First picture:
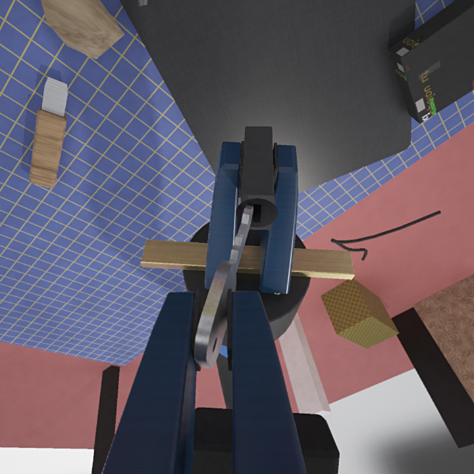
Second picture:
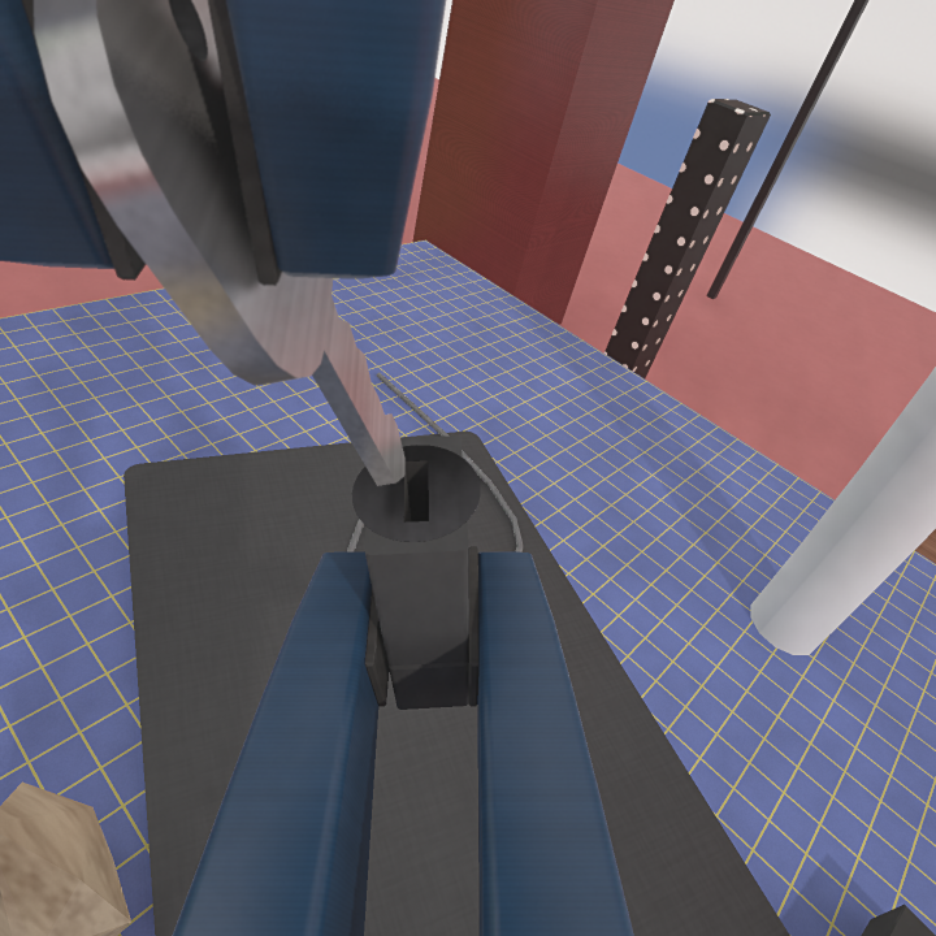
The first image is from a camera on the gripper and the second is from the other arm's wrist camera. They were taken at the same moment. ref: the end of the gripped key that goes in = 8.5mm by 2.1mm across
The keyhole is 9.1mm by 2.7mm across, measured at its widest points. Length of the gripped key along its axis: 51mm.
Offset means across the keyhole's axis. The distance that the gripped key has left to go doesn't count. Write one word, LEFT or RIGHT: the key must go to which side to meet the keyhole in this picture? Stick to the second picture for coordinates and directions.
RIGHT
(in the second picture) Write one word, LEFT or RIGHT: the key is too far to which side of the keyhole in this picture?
LEFT
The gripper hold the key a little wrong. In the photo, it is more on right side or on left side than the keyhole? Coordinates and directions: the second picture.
Left side
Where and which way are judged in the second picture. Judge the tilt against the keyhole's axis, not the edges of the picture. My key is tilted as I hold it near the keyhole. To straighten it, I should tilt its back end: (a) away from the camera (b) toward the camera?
a
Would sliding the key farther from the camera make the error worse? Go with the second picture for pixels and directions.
Yes
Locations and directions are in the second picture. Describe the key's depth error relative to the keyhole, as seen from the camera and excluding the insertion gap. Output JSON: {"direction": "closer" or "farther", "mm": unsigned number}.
{"direction": "farther", "mm": 3}
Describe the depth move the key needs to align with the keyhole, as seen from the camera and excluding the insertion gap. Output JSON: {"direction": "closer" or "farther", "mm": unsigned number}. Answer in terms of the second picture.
{"direction": "closer", "mm": 3}
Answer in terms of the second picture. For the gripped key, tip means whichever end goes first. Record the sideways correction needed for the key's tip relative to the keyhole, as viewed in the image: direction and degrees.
Left, 13°
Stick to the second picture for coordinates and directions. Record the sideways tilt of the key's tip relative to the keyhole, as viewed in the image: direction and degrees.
Right, 13°
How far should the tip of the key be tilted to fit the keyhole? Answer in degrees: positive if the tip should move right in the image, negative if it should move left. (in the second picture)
-13°
